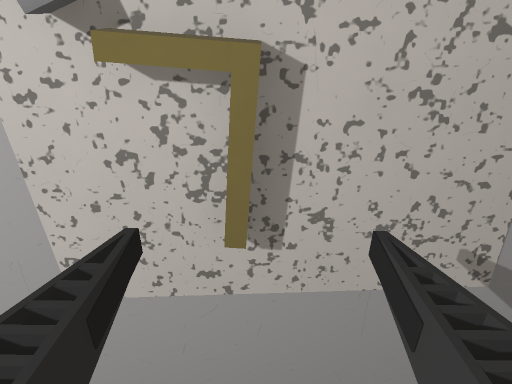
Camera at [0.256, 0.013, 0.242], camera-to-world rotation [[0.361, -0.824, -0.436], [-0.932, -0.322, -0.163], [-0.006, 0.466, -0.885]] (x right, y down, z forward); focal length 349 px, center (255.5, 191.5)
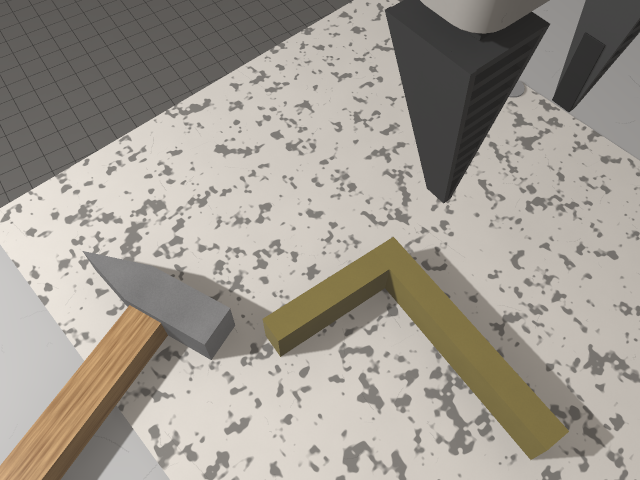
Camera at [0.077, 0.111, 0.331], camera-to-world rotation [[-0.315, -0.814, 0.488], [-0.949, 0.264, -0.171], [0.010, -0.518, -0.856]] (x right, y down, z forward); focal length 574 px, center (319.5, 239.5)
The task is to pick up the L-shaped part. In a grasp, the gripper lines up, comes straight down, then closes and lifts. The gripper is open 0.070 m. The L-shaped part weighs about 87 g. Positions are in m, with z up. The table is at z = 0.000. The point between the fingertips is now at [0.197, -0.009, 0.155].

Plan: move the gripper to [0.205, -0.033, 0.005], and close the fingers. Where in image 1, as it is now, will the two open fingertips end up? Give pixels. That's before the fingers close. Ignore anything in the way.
[243, 113] and [345, 114]

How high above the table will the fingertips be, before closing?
0.005 m

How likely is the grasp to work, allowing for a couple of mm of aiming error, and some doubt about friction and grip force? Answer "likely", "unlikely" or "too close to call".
unlikely
